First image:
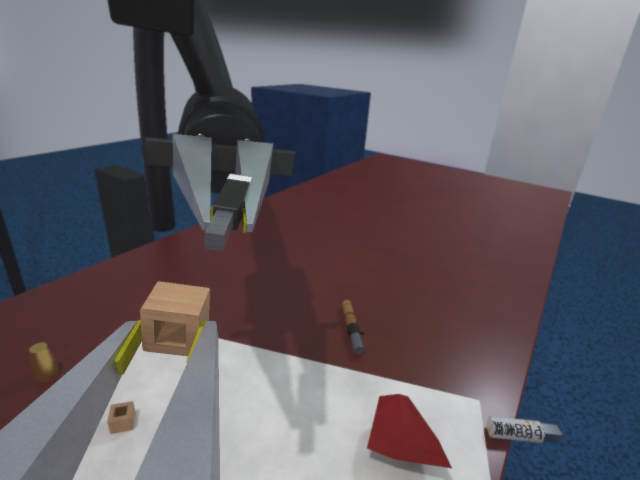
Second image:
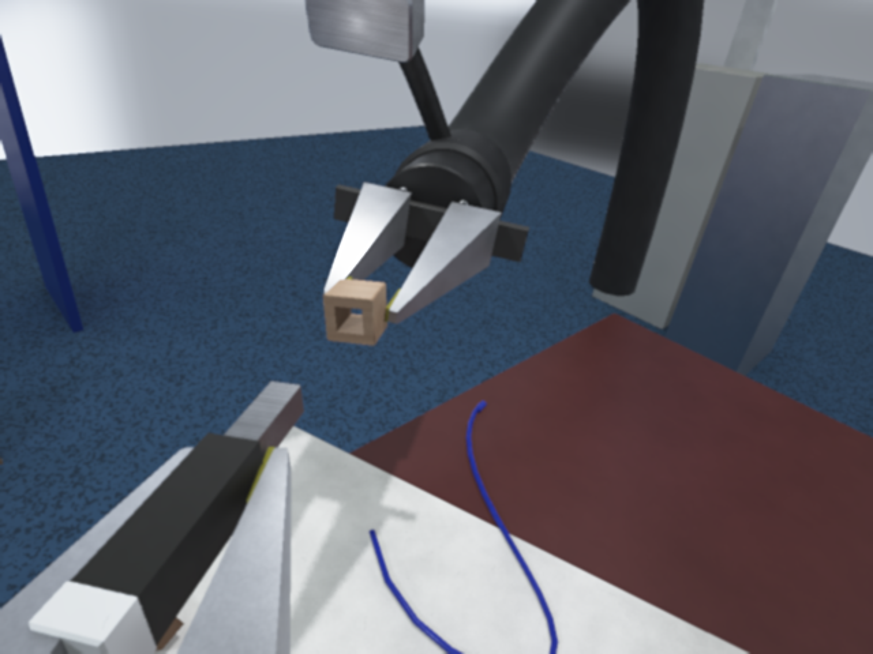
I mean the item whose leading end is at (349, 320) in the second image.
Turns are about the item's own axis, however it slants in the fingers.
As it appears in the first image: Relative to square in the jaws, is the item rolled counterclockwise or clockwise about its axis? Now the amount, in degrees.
Clockwise, 9°
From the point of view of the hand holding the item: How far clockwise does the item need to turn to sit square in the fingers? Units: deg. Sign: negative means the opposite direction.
-9
